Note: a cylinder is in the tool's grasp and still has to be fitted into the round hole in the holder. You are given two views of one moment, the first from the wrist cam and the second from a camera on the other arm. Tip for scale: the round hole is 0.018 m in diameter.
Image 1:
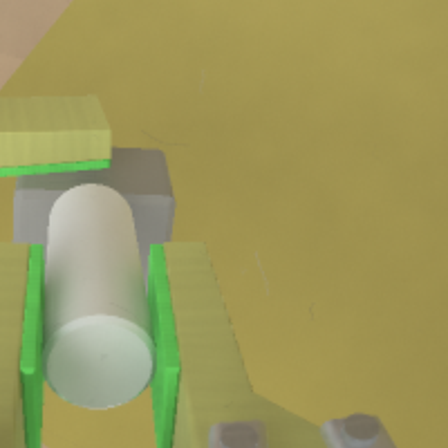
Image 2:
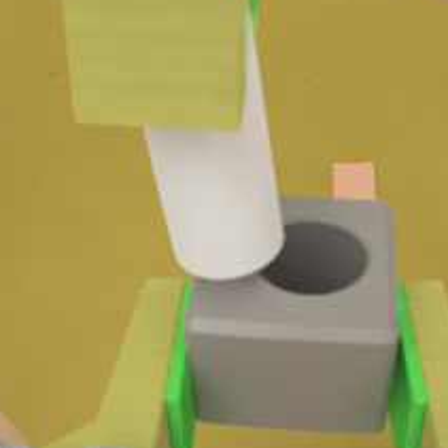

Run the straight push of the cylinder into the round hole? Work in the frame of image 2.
Not yet. Tilt the cylinder's tail end 7 degrees right, pivoting on its tip. Shift the cylinder 13 mm right. Then push it straight in.
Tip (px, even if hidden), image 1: [90, 220]
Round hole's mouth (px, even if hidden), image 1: [92, 267]
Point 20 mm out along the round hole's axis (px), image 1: [94, 324]
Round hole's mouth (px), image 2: [311, 253]
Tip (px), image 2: [229, 246]
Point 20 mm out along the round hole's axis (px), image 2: [314, 147]
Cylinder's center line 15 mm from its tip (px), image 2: [213, 168]
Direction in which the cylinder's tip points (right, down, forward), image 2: [0.10, 0.87, 0.48]
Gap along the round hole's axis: 1 mm
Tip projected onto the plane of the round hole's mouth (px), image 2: [229, 253]
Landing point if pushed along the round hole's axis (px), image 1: [90, 217]
